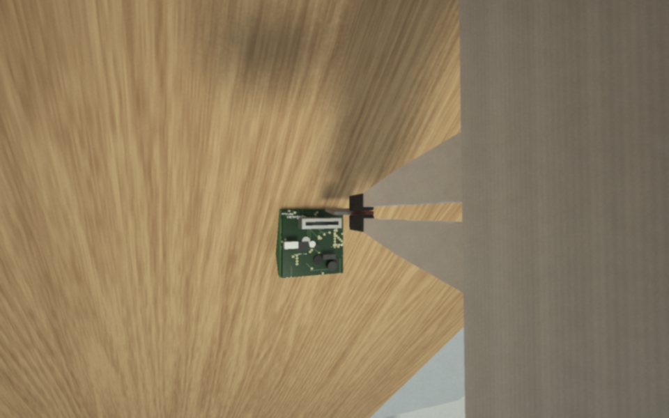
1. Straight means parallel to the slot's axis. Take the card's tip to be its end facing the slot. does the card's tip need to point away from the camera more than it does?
no
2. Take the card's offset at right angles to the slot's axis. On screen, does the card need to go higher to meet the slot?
No
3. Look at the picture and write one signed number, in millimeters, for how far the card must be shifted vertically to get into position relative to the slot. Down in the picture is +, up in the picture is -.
+11 mm
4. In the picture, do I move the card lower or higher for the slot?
Move it lower in the picture.
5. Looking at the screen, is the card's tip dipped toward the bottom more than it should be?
No
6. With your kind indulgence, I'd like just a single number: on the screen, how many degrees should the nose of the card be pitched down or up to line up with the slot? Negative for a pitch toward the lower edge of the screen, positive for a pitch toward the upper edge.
-4.2°
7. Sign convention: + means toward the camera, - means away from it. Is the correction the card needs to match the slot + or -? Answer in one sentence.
The correction is +.
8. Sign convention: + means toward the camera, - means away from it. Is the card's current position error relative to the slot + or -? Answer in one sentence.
The error is -.
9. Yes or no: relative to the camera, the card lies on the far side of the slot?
Yes
